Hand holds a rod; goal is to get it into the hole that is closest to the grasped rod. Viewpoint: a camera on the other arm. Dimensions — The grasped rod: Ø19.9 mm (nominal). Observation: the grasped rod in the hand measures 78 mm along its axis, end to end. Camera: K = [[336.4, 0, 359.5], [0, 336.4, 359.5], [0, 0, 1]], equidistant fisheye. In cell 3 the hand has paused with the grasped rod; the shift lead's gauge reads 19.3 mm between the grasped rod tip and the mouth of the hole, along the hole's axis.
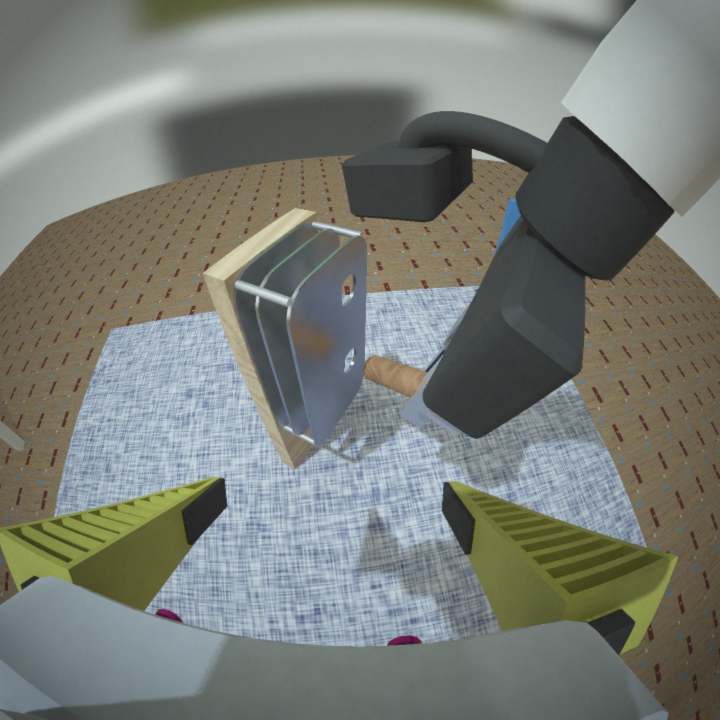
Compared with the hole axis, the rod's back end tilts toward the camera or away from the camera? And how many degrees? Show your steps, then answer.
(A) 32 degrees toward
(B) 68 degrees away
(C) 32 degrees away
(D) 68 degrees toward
If it were straight, the rod would be seen about 75° from end-on
It's seen about 43° from end-on
Its back end leans 75 - 43 = 32° toward the camera, so its tip points away from the camera
Answer: A

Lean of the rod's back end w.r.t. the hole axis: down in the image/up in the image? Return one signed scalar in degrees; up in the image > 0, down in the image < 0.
1

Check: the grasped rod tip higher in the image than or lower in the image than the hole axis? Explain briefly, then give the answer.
Tip at [373, 367], hole at [349, 360]
Gap along the axis ≈ 19.3 mm
Pushed straight in, it lands at [351, 358]
Its miss has a component of 2.3 px up in the image
Scale that way ≈ 1.28 px/mm
Offset = 2.3 / 1.28 = 1.8 mm
Answer: Higher

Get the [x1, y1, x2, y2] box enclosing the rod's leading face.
[363, 355, 383, 380]

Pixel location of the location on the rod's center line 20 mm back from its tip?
[391, 374]

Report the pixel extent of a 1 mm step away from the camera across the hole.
0.4

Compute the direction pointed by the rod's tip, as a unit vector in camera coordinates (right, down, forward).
[-0.61, -0.23, 0.76]

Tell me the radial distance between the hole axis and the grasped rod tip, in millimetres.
2.2

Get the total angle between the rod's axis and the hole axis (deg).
32
